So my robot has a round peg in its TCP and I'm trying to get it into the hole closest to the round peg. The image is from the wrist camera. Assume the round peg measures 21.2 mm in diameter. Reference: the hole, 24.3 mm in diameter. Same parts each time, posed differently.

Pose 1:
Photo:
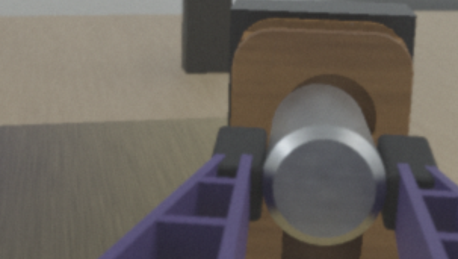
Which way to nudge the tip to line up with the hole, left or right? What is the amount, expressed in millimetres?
2.8 mm right
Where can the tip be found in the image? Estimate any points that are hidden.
[318, 128]

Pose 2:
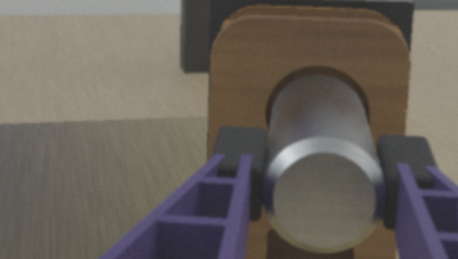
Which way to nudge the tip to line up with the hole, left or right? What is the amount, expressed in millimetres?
0.0 mm
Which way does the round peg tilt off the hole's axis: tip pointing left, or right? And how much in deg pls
0°
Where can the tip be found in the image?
[317, 116]

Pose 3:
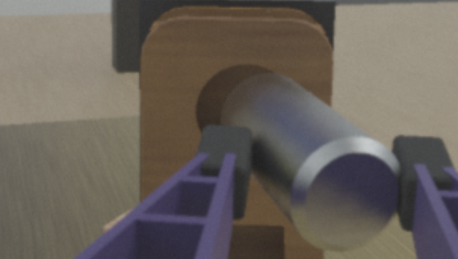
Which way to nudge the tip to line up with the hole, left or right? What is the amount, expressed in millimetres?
3.9 mm left
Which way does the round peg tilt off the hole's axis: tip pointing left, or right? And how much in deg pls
15° left
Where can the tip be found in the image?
[262, 115]

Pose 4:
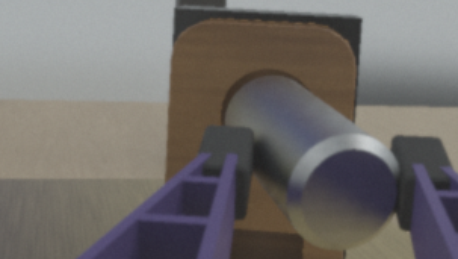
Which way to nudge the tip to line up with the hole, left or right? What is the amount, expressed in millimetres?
0.1 mm left
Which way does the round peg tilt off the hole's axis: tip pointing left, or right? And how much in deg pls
18° left
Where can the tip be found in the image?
[267, 118]

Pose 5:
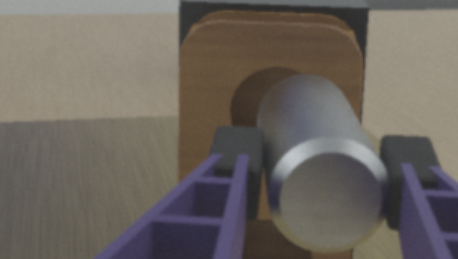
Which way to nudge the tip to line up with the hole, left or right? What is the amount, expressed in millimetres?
6.2 mm left
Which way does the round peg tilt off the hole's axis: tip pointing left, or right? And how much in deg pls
5° left
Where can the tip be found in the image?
[303, 116]

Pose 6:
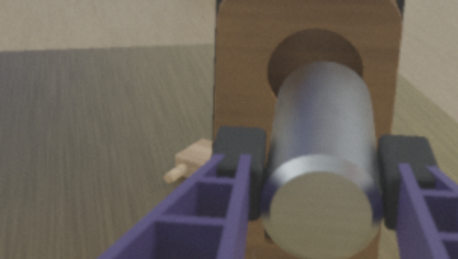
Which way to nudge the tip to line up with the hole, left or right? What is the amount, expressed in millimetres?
1.8 mm left
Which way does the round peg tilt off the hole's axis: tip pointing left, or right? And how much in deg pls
2° right
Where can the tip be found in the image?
[323, 101]

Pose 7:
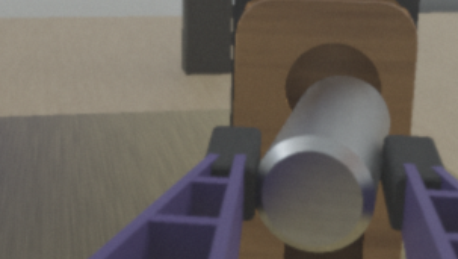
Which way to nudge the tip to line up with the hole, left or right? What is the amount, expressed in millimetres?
1.6 mm left
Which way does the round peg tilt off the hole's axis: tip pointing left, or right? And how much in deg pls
9° right
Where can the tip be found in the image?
[343, 118]

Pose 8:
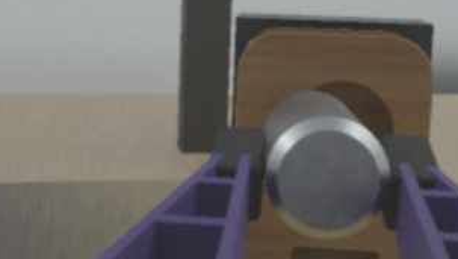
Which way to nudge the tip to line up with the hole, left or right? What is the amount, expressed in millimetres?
7.5 mm right
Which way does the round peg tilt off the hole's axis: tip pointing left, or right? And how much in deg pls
3° left
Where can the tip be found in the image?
[309, 135]
